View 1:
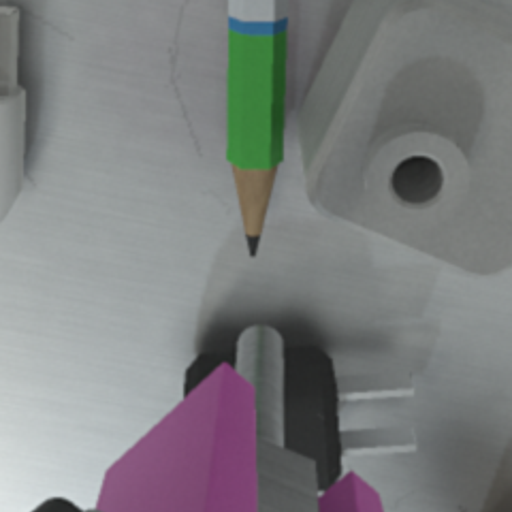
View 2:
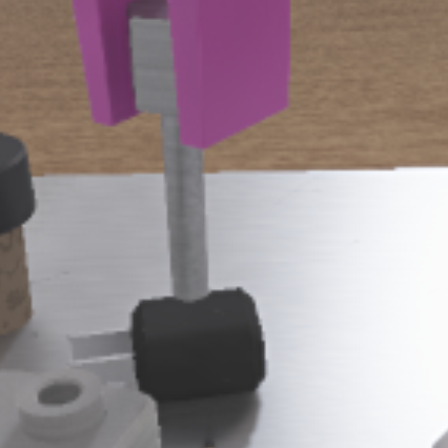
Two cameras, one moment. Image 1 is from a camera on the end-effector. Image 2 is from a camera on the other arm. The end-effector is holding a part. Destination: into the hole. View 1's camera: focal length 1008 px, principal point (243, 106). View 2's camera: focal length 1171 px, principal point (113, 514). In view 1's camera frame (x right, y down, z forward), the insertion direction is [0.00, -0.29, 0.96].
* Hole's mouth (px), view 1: (418, 181)
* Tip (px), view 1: (260, 345)
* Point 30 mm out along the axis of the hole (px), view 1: (457, 267)
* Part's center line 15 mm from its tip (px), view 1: (258, 395)
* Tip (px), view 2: (190, 291)
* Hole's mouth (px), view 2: (58, 391)
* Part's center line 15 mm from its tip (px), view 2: (186, 219)
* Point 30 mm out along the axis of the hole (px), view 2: (30, 237)
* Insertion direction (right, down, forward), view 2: [0.13, 0.78, 0.61]
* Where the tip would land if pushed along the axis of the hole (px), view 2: (192, 309)
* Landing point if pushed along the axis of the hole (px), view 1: (260, 332)
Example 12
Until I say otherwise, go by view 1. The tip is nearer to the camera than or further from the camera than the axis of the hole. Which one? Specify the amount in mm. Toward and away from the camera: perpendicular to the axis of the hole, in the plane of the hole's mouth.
20.6 mm further
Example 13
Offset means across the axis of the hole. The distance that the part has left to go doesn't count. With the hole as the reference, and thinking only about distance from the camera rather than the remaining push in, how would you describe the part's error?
Further from the camera than the target
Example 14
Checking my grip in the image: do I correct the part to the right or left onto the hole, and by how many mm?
Right, 29.2 mm
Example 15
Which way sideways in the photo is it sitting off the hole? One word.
left
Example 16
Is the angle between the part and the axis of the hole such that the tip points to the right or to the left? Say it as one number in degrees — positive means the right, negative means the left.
2
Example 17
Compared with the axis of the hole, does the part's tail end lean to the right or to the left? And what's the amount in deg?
2° left
